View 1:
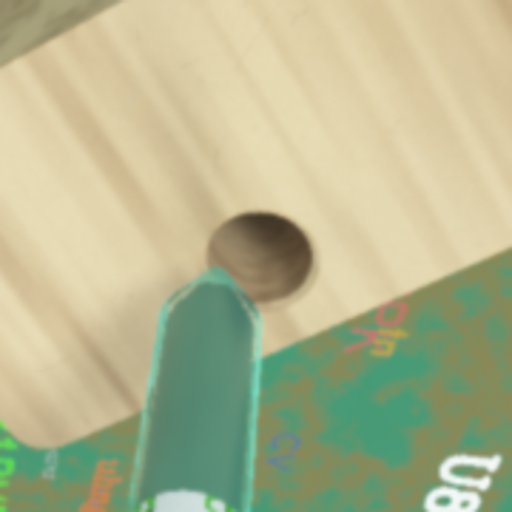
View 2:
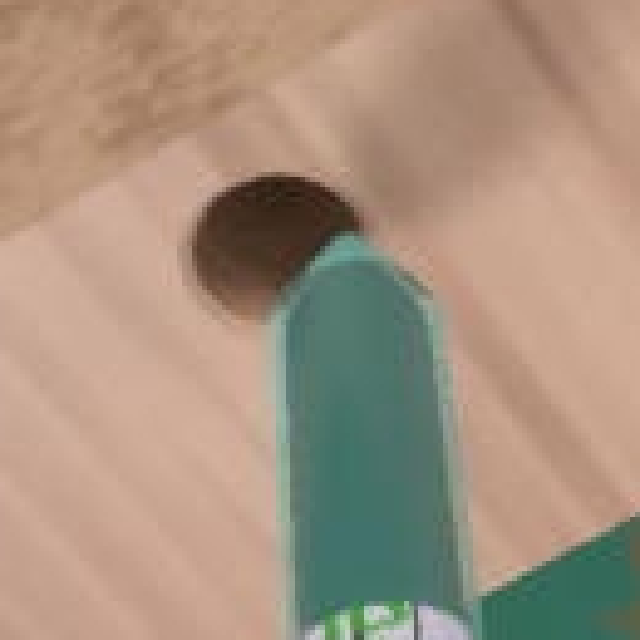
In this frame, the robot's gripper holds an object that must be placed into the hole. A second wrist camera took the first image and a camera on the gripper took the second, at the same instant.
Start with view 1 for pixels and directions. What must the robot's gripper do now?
Shift the object 5.2 mm right and 1.7 mm toward the camera. Then push it straight in.
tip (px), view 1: (215, 277)
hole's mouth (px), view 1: (259, 261)
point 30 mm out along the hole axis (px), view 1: (248, 402)
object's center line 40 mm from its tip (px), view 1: (192, 477)
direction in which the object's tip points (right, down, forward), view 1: [0.07, -0.57, 0.82]
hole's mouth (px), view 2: (280, 257)
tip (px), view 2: (349, 251)
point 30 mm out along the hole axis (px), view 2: (290, 491)
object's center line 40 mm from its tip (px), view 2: (378, 580)
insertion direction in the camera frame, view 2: [-0.09, -0.58, 0.81]
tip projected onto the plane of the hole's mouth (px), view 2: (348, 239)
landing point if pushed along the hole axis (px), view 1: (216, 269)
